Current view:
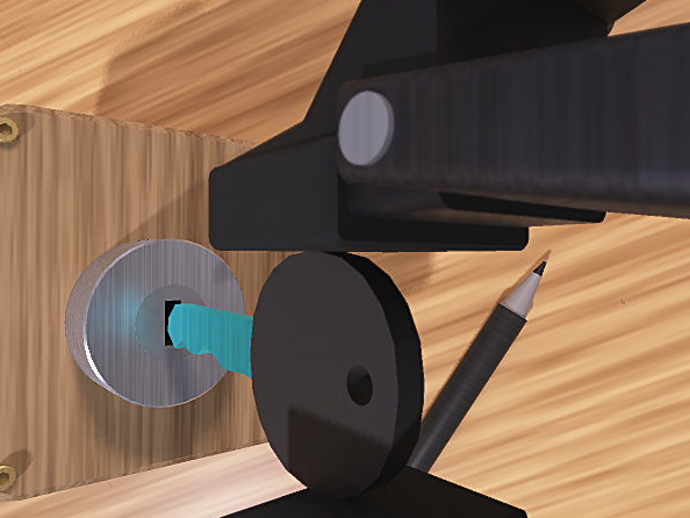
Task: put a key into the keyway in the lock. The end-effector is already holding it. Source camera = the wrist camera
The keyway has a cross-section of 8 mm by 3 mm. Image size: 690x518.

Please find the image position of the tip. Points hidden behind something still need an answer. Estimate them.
[175, 324]
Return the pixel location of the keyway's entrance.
[172, 322]
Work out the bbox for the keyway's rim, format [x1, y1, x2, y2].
[164, 300, 181, 345]
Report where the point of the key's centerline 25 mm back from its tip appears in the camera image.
[249, 346]
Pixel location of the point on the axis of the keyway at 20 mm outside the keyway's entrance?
[225, 334]
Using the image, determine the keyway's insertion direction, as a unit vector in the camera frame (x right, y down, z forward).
[-0.62, 0.00, 0.78]
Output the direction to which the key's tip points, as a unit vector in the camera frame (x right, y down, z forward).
[-0.63, -0.03, 0.78]
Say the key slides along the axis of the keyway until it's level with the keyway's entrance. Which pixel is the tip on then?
[165, 322]
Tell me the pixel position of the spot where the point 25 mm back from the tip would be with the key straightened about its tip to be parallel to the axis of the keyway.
[248, 341]
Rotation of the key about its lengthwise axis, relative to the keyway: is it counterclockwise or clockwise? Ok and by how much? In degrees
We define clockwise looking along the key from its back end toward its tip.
0.4 degrees counterclockwise
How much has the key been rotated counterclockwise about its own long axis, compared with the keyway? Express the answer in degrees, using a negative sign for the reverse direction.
0.4
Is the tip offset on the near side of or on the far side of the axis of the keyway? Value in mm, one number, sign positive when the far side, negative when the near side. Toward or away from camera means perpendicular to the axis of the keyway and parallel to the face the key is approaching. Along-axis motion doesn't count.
-1.3
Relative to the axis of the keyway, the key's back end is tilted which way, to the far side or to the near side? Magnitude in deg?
0.9 degrees to the far side
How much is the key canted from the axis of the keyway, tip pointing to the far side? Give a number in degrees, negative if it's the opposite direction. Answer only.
-0.9
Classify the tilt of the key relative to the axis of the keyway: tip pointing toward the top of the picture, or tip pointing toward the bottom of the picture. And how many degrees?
1.4 degrees up
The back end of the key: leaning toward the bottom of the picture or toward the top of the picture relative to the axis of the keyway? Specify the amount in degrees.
1.4 degrees down
